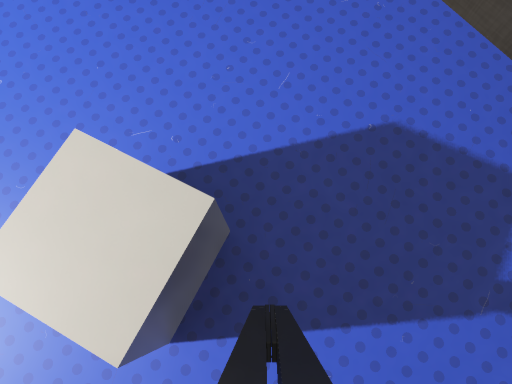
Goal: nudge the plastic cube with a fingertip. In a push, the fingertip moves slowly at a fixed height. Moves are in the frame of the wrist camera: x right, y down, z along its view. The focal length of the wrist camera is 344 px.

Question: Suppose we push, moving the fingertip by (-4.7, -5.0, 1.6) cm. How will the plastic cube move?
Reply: It slides, and turns counterclockwise by about 35° (seen from above).
